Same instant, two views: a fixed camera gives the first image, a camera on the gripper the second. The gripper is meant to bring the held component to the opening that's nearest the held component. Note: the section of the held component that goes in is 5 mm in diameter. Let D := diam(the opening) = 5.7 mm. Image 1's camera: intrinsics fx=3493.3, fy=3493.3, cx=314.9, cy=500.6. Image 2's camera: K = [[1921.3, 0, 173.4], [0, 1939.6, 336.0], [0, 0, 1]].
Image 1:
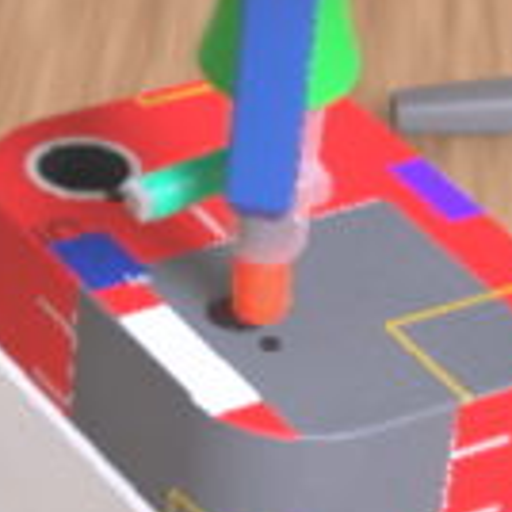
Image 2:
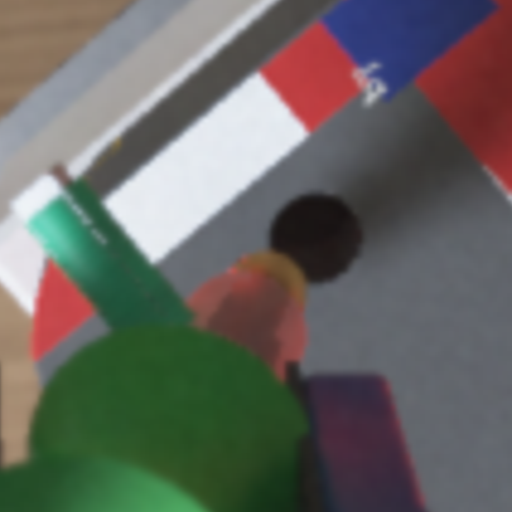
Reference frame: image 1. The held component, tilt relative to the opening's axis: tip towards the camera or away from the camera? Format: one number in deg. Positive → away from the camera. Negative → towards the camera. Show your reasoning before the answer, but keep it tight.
If it were straight, the held component would be seen about 56° from end-on
It's seen about 45° from end-on
Its rear end leans 56 - 45 = 11° towards the camera, so its tip points away from the camera
So: 11
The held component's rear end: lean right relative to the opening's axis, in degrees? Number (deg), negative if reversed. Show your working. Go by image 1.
Tip at [259, 306]
10 mm back along its center line: [265, 226]
If it were straight, that would be at [269, 213]
The difference has a component of 2.7 px left
At about 11.25 px/mm, that's 2.7 / 11.25 = 0.2 mm
Its rear end leans asin(0.2 / 10) = 1° that way, so its tip points right
So: -1
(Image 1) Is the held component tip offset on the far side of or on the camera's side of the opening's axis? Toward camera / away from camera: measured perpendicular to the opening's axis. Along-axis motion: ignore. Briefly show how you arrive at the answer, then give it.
Image 1: tip at [259, 306], opening at [236, 313]
Image 2: tip at [266, 290], opening at [315, 238]
Let g be the gap along the axis, d the offset away from image 1's camera, and s the offset to the right in image 1
s ≈ 2.1 mm
In image 1 it looks 0.9 mm out along the axis: 0.83 g + 0.56 d = 0.9
In image 2 it looks -3.6 mm across the axis (right is positive): 0.98 d - 0.18 s = -3.6
Solving: g = 3.3 mm, d = -3.3 mm
So: Camera's side
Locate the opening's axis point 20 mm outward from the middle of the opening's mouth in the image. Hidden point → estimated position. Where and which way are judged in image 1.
[255, 126]
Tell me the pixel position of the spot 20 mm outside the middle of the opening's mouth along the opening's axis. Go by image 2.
[340, 340]
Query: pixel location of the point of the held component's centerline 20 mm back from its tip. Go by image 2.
[207, 398]
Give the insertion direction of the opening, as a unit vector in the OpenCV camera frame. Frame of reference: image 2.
[0.01, -0.31, 0.95]
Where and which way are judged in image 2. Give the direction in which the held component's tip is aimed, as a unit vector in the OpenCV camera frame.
[0.20, -0.30, 0.93]
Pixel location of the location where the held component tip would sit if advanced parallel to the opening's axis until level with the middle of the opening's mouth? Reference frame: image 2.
[264, 275]
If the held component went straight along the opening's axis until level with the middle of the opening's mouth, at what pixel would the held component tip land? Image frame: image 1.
[256, 335]
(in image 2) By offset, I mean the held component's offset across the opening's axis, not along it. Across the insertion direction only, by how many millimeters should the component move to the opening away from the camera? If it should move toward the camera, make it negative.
-1.7 mm
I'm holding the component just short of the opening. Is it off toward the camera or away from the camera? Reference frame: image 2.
It's off away from the camera.
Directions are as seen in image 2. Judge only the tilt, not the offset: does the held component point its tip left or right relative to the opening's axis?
Right
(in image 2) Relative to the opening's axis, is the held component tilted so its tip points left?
No
